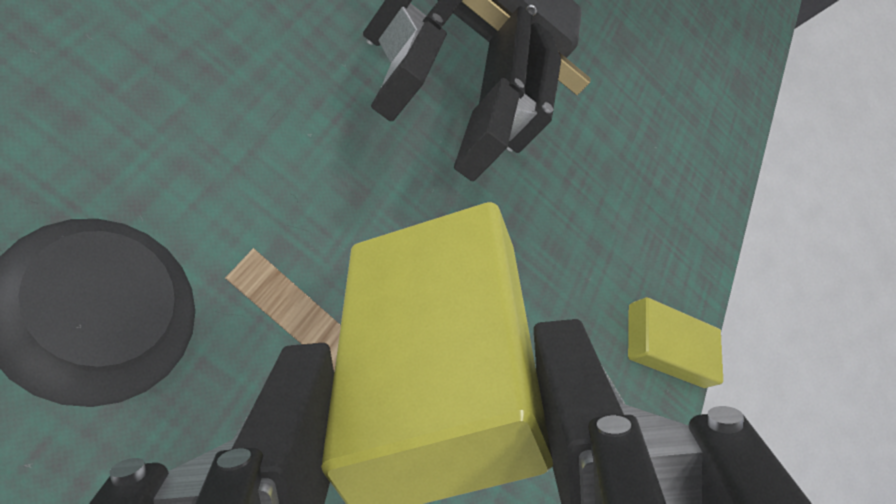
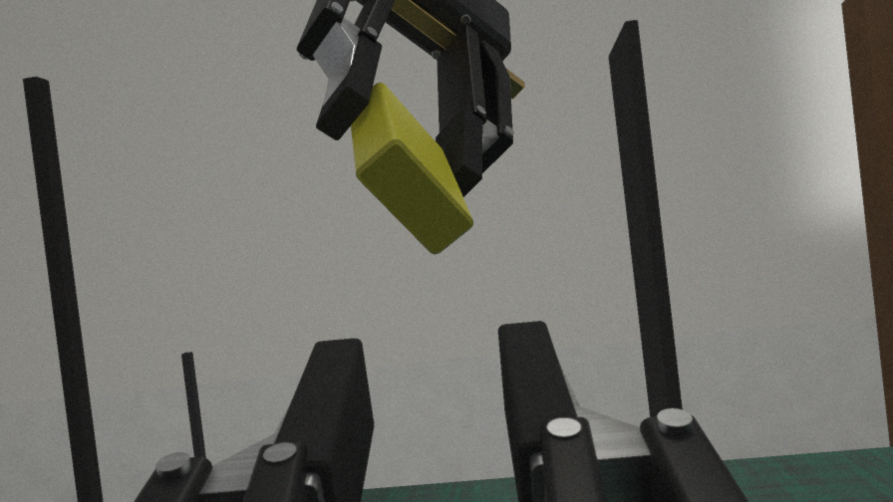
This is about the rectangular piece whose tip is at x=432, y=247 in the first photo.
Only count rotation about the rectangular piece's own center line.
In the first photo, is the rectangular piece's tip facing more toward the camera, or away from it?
Away

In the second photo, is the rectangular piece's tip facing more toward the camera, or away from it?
Toward

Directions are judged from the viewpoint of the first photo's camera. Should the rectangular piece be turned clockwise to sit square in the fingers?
Yes

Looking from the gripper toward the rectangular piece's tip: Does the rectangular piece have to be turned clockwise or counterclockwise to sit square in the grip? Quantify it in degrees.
14° clockwise

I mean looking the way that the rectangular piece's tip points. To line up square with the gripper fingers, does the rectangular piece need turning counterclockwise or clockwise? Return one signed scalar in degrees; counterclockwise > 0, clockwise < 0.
-14

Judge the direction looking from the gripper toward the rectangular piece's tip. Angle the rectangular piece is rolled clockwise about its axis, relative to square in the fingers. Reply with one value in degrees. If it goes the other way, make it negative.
-14
